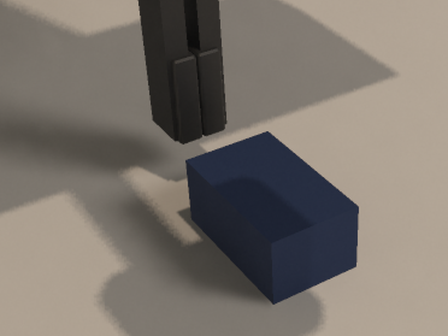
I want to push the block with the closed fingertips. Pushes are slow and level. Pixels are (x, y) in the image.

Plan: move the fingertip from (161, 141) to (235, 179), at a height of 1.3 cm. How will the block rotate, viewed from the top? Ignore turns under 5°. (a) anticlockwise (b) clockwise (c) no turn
c
